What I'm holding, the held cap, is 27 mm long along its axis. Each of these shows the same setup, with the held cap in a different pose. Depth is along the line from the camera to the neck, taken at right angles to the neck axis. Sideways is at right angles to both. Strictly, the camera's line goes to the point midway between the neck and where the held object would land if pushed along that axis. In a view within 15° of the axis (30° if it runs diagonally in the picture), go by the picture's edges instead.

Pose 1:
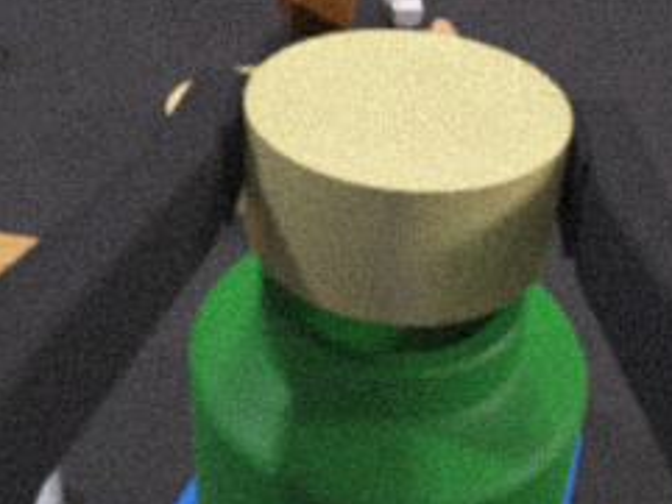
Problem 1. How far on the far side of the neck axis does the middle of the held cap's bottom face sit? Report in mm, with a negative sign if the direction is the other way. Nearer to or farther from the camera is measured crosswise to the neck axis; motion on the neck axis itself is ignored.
0
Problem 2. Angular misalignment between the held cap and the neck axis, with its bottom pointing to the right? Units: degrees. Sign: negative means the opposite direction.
0.0

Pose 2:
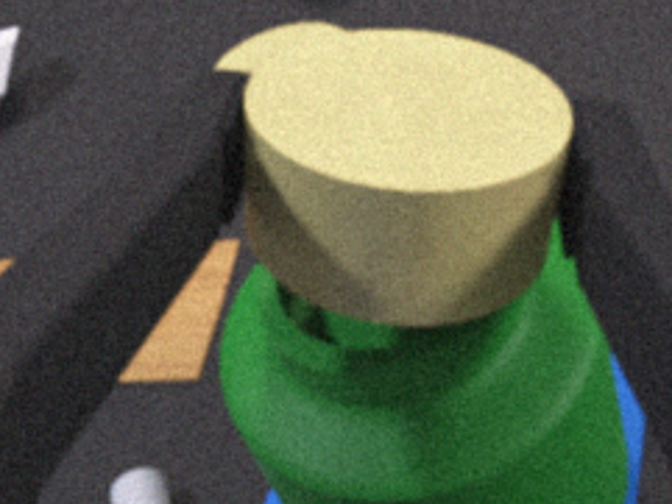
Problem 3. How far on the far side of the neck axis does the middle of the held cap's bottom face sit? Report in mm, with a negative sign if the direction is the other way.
-2
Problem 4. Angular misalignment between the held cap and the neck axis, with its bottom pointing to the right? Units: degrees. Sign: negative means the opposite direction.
-19.1

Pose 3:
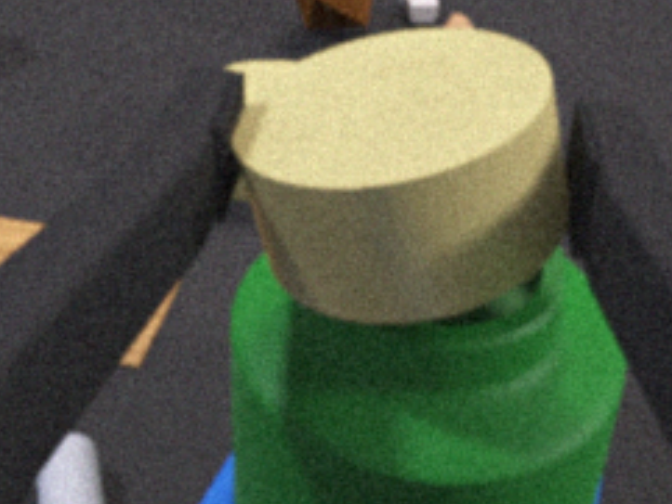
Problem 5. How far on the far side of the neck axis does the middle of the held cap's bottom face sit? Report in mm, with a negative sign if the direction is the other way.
-5
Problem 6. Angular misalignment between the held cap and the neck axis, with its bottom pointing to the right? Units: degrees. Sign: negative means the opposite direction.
14.6

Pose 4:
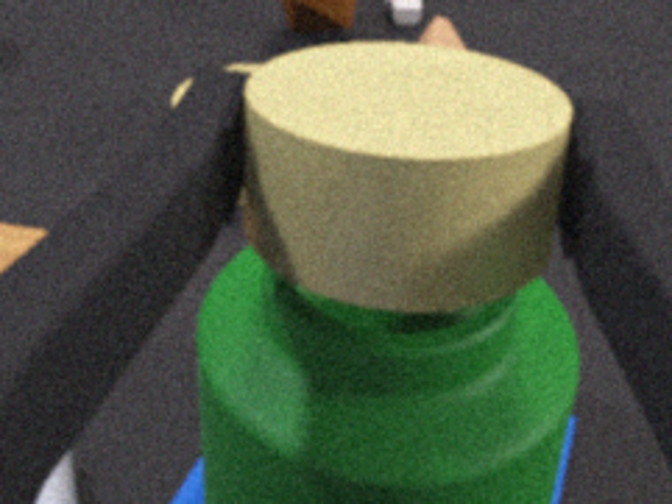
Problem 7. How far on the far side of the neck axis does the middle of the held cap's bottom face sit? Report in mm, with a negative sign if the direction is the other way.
-10
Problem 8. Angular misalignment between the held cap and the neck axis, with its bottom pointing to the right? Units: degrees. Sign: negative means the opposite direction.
0.5

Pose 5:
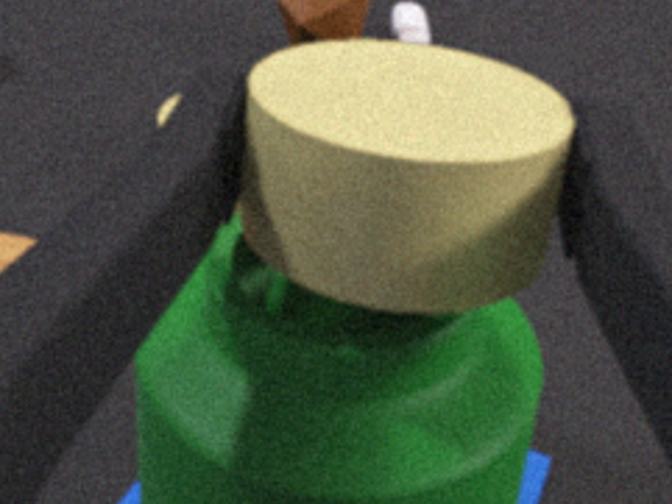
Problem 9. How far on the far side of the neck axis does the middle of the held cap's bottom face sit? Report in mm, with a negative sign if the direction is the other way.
0
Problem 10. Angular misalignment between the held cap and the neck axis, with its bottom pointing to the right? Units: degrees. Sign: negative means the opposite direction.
-1.5

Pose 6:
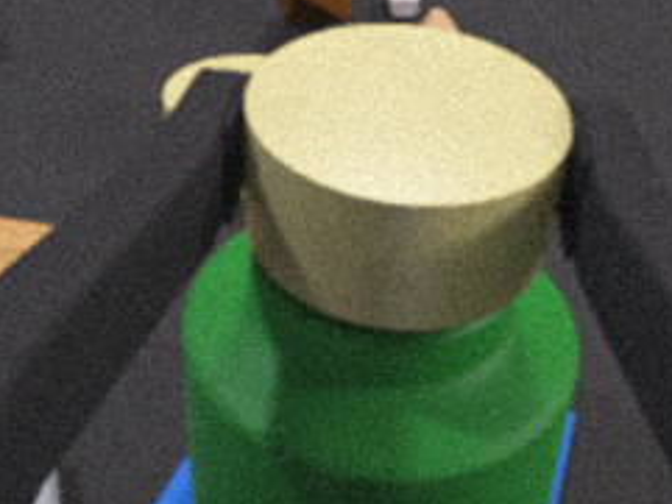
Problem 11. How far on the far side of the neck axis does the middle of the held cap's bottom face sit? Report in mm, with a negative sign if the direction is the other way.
-2
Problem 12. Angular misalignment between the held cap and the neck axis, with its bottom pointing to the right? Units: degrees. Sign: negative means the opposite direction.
-1.3

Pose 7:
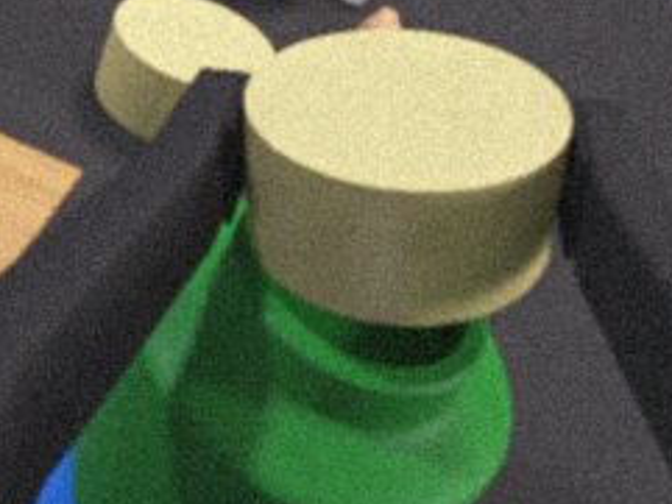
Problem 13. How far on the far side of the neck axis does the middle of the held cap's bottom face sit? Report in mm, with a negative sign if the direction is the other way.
4
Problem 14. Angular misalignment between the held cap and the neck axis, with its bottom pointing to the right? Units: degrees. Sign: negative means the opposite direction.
19.8

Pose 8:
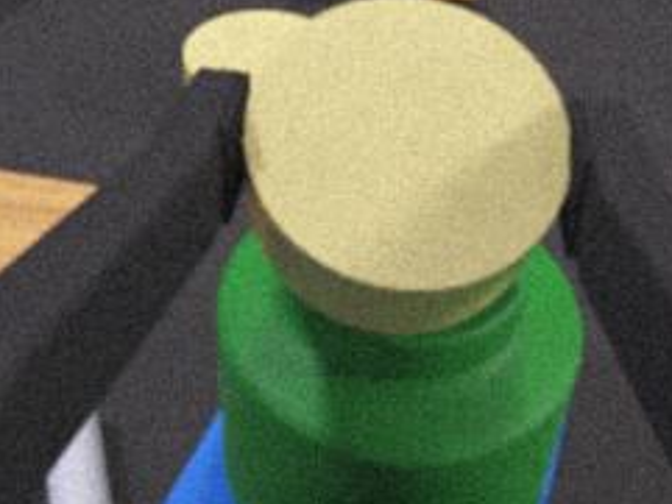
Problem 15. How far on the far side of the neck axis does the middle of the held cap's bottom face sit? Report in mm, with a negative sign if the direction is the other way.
-3
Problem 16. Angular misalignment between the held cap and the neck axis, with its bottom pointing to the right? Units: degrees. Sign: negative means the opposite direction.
-4.0
